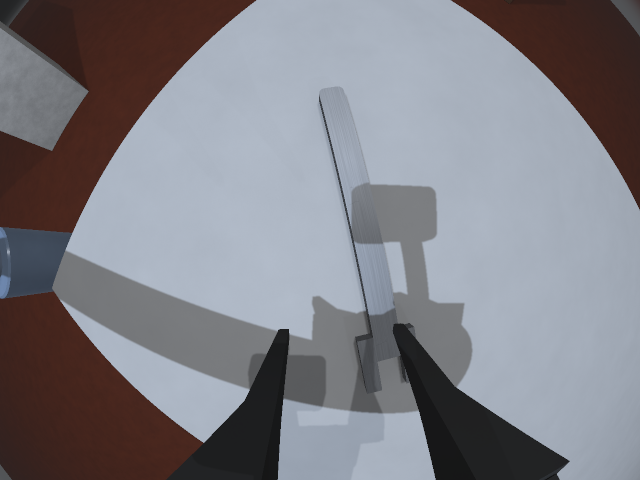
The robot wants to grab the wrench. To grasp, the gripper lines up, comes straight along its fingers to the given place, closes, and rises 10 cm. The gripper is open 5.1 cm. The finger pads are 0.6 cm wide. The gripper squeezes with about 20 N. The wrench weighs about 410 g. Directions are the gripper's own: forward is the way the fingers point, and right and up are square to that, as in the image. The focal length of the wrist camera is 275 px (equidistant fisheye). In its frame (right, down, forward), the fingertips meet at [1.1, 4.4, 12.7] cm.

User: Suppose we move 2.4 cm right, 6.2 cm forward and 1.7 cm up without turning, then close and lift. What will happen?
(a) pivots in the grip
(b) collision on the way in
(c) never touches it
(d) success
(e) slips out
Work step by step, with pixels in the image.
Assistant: Open fingertips: [331, 252] and [406, 249]
Their height above the table: 0.7 cm
Way in: clear.
The fingers overlap it by 0.5 cm from their tips.
Width at the pads: 1.9 cm
Once gripped, the pads press on it about 10° from head-on.
Weight: about 410 g
Center of mass: [368, 250]
The pads can hold that.
Answer: d

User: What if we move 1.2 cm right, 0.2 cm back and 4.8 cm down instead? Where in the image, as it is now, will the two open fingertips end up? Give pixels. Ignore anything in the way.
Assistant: [316, 397] and [402, 390]

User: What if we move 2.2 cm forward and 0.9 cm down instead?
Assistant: [293, 322] and [382, 318]

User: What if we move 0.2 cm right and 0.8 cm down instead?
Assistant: [294, 345] and [395, 340]
